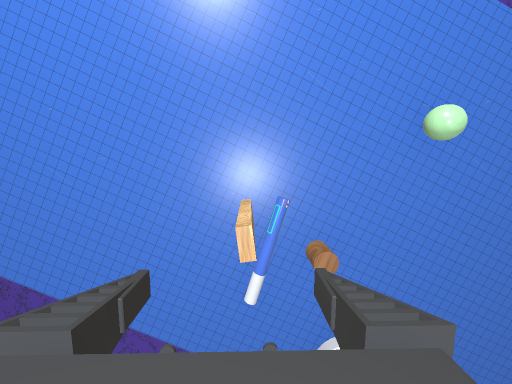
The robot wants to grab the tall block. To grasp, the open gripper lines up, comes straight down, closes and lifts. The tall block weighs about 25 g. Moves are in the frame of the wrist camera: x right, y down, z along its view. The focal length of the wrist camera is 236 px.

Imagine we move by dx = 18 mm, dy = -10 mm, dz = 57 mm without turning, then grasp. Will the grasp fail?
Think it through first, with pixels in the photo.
Open fingertips: (201, 245) and (319, 245)
Their height above the table: 99 mm
Way in: clear.
The fingers overlap it by 26 mm from their tips.
Width at the pads: 15 mm
Once gripped, the pads press on it head-on.
Weight: about 25 g
Center of mass: (246, 222), 10 mm horizontally from the middle of where it's gripped
The pads can hold that.
Answer: No.

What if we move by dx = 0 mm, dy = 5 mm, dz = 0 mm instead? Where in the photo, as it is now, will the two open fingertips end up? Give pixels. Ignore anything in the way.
(150, 290) and (314, 289)

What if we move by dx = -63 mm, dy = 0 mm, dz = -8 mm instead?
(34, 288) and (209, 286)

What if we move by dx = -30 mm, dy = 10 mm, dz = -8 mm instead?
(92, 305) and (266, 303)
